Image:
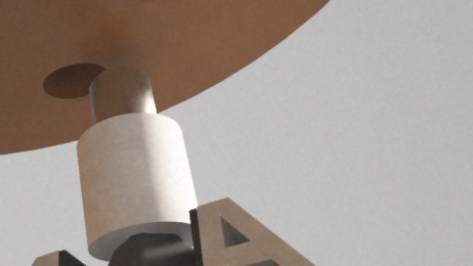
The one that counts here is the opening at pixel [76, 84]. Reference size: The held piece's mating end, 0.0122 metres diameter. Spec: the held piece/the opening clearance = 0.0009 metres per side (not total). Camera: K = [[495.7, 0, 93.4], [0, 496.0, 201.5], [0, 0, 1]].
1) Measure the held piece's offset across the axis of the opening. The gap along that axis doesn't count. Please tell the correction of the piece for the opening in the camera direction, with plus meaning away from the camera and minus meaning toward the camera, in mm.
+4.1 mm
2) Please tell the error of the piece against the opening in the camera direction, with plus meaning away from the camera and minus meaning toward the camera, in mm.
-4.1 mm
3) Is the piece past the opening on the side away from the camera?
No
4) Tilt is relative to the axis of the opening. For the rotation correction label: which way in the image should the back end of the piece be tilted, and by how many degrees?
Right, 4°
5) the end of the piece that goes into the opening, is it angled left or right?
right
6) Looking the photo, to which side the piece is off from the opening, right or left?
Right
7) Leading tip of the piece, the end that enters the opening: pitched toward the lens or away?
Away
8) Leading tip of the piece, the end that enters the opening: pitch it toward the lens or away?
Toward the lens
